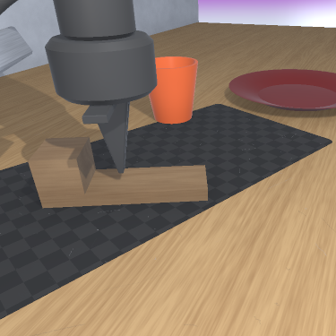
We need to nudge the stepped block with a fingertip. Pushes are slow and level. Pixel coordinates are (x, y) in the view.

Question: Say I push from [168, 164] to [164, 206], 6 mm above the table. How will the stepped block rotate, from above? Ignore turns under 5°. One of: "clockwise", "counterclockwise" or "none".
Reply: clockwise
